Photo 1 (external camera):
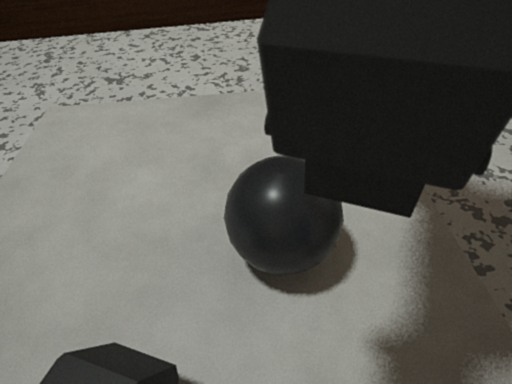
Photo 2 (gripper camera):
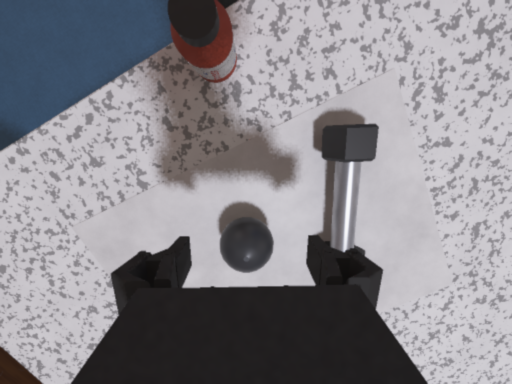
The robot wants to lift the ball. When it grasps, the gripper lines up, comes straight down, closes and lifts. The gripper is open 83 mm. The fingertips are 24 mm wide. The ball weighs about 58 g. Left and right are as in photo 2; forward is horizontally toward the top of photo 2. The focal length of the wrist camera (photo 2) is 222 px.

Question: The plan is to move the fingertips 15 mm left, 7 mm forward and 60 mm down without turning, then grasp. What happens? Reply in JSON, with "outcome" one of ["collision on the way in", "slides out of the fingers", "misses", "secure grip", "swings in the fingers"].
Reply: {"outcome": "misses"}
